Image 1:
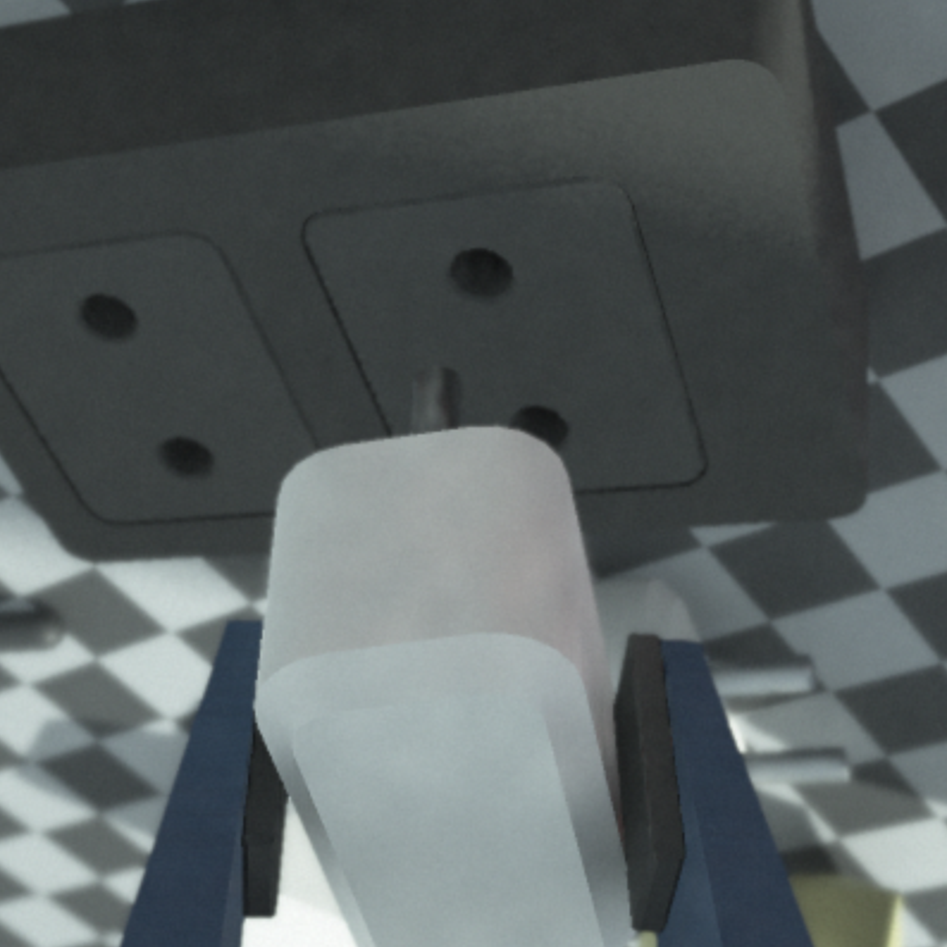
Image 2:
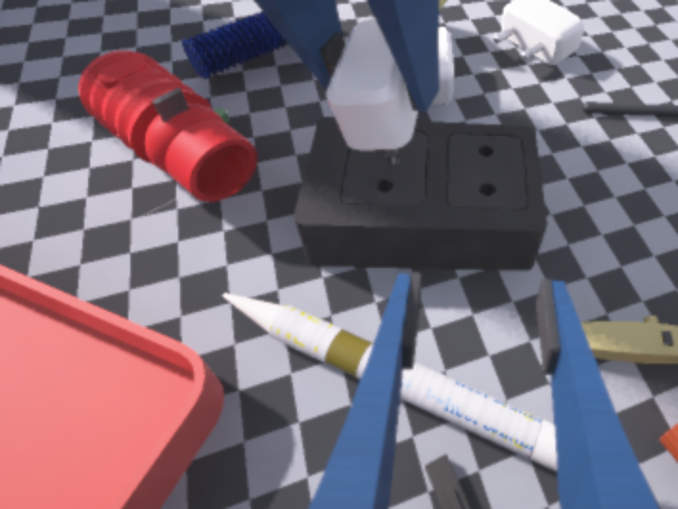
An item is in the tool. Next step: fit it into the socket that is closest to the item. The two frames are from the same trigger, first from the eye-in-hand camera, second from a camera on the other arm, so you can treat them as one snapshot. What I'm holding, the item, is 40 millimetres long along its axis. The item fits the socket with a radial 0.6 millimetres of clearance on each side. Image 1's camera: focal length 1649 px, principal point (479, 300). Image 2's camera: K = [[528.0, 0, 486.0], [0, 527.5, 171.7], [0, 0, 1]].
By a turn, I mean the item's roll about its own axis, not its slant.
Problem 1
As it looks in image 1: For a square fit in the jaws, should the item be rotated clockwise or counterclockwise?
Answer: clockwise
